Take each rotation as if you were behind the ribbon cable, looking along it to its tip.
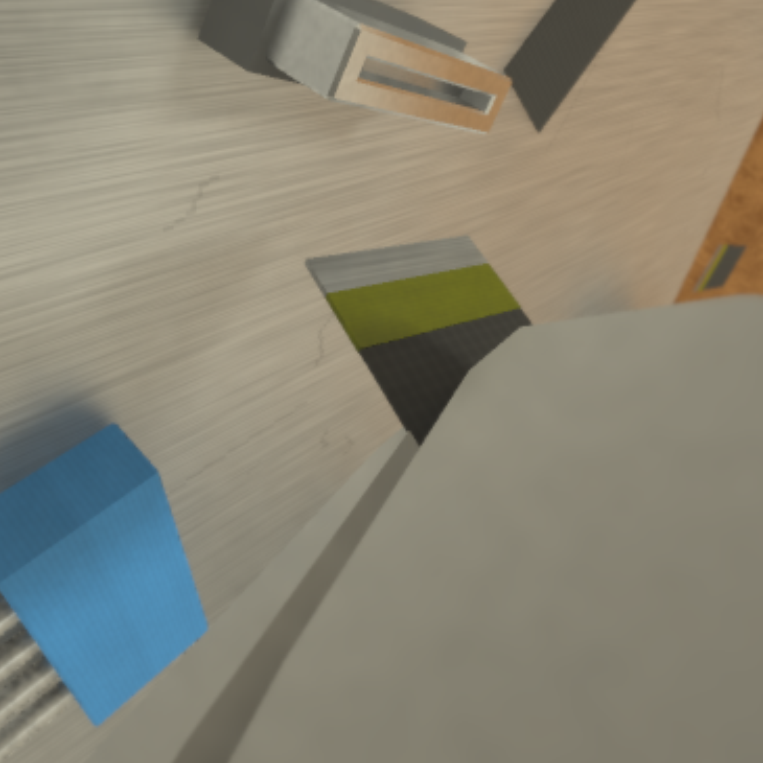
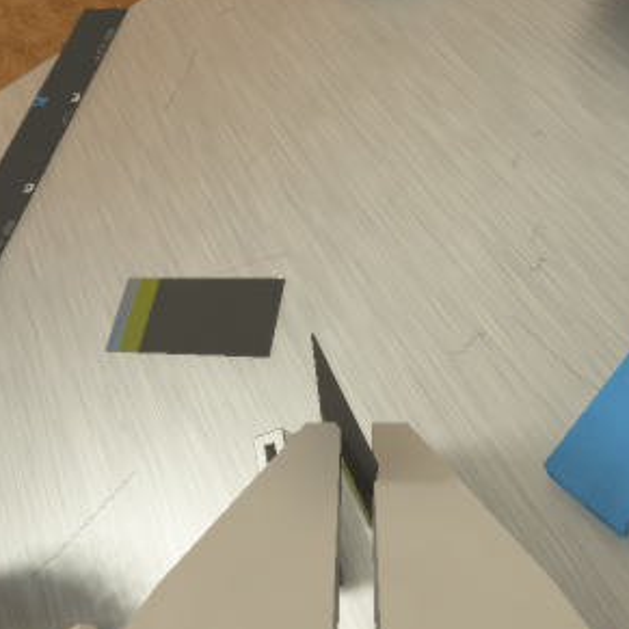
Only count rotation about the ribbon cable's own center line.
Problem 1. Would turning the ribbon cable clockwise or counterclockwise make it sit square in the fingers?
Clockwise
